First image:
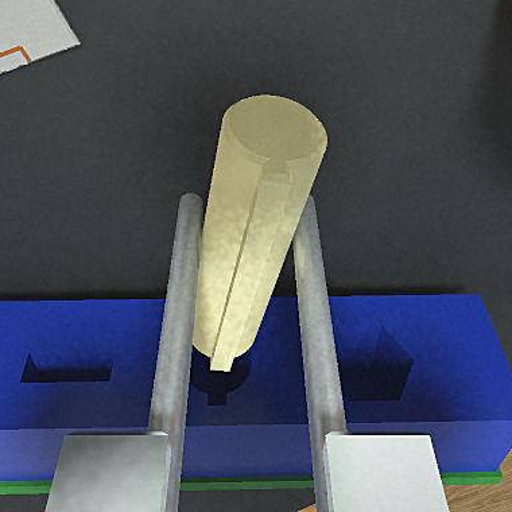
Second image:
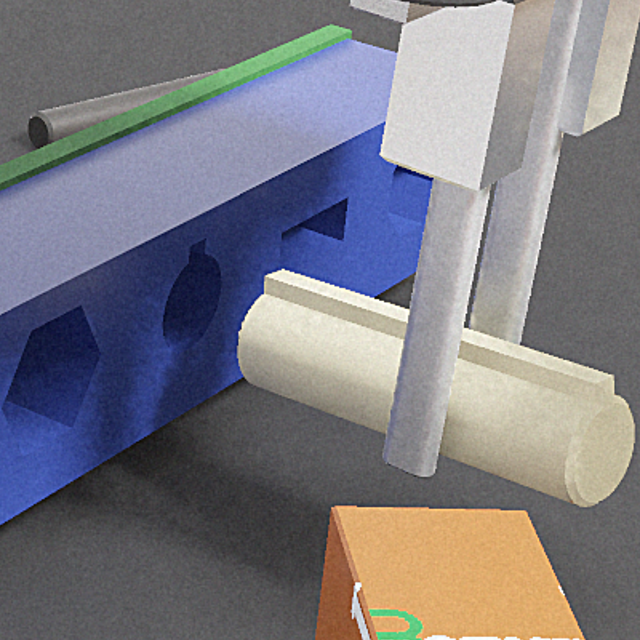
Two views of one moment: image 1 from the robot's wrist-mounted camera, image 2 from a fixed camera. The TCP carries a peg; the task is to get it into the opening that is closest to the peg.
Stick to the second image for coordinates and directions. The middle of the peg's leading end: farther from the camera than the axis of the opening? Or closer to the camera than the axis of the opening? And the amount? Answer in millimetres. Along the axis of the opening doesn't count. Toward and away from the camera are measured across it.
Closer, 1.5 mm
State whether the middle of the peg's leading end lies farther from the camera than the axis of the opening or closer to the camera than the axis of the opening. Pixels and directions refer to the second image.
Closer
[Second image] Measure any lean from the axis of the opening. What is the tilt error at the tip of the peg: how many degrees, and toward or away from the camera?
11.3° away from the camera
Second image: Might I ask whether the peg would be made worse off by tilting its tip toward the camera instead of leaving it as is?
No
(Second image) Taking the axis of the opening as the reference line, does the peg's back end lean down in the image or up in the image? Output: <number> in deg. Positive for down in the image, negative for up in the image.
-1.0
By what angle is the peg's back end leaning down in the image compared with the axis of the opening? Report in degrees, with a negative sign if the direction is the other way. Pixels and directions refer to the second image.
-1.0
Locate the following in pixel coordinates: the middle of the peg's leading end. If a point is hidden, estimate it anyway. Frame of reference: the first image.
[221, 327]
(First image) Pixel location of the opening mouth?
[217, 363]
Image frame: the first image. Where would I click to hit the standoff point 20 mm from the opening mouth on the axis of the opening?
[215, 326]
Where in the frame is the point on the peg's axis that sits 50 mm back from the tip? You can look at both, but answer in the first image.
[250, 222]
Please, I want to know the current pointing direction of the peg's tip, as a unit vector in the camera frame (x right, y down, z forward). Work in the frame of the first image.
[-0.17, 0.66, 0.73]
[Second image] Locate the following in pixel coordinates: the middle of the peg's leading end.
[268, 335]
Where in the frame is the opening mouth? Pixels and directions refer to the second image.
[192, 303]
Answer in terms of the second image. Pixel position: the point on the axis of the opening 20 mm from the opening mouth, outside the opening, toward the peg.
[274, 334]
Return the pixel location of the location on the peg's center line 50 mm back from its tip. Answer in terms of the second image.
[470, 405]
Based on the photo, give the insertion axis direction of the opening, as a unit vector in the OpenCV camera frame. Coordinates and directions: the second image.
[-0.80, -0.29, 0.53]
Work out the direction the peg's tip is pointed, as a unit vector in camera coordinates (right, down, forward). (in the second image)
[-0.69, -0.22, 0.68]
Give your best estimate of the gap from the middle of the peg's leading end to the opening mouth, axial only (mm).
19.5 mm
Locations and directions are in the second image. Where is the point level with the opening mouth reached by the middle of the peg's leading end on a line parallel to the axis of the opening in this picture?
[188, 305]
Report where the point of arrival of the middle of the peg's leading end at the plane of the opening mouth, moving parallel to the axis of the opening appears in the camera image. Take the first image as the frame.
[222, 364]
